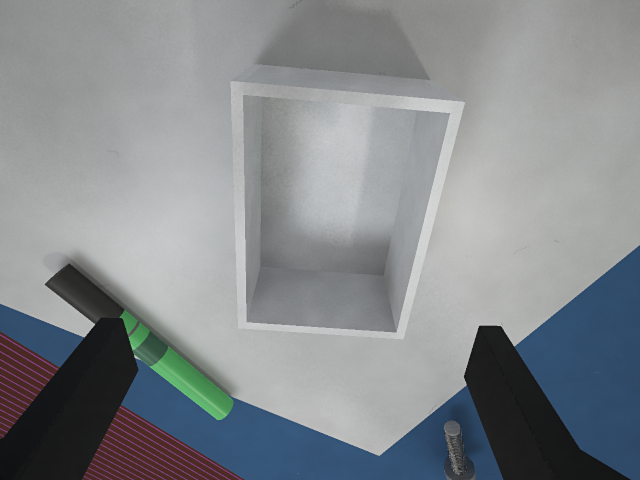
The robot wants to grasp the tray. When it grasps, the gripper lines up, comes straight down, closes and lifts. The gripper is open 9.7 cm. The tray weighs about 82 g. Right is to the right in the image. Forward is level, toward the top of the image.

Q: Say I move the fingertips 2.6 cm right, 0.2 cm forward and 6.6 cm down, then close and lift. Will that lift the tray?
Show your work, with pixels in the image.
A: Open fingertips: (256, 228) and (482, 233)
Their height above the table: 3.8 cm
Way in: a finger hits the tray at (244, 218).
Answer: No.

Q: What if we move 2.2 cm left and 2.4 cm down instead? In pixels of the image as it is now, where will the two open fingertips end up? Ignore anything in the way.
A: (96, 293) and (383, 299)

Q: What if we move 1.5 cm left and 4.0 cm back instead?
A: (114, 431) and (402, 437)

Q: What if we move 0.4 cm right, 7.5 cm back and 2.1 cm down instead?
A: (204, 436) and (430, 441)

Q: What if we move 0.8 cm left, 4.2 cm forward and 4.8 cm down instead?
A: (138, 150) and (424, 156)

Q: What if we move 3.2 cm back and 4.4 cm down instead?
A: (193, 323) and (422, 328)

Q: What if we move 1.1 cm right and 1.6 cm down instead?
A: (186, 309) and (488, 315)

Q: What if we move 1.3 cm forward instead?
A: (119, 311) and (479, 319)
